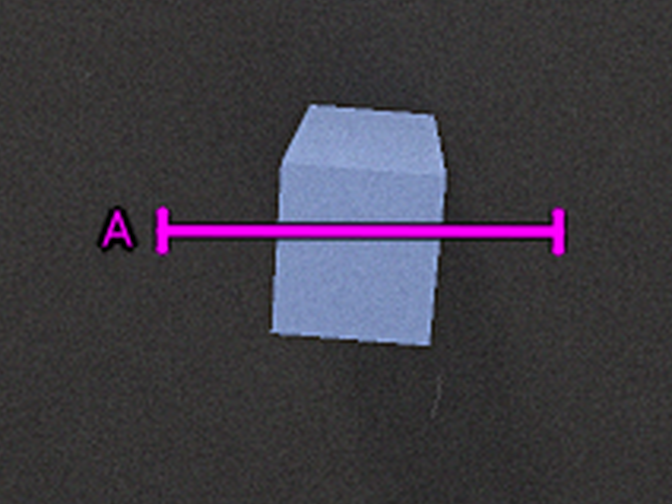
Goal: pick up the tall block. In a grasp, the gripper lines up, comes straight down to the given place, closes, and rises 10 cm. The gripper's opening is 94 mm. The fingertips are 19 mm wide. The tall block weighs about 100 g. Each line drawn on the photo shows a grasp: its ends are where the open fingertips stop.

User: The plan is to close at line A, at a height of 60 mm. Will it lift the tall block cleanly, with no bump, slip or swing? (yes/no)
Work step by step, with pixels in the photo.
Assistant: Open fingertips: (162, 230) and (558, 231)
Way in: clear.
The fingers overlap it by 27 mm from their tips.
Width at the pads: 35 mm
Once gripped, the pads press on it about 5° from head-on.
Weight: about 100 g
Center of mass: (362, 210), 1 mm horizontally from the middle of where it's gripped
The pads can hold that.
Answer: yes
